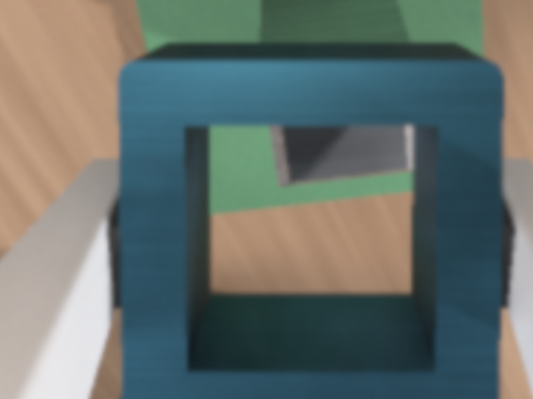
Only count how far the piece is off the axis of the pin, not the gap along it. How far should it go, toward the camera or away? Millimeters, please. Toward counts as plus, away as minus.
+4.5 mm
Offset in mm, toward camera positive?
-4.5 mm
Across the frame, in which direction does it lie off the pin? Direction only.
left
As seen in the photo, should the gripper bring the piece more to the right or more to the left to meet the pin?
It should bring it more to the right.
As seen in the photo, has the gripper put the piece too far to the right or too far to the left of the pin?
It has put it too far to the left.
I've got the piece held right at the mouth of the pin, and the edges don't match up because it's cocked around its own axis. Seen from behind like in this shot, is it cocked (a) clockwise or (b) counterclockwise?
a
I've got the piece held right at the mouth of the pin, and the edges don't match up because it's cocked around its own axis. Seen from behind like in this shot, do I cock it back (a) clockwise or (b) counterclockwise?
b
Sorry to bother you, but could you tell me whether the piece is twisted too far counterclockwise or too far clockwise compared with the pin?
Clockwise
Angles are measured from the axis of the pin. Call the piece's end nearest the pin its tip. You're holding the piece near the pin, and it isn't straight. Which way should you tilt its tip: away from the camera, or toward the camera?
toward
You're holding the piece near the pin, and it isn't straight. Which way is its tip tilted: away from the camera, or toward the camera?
away
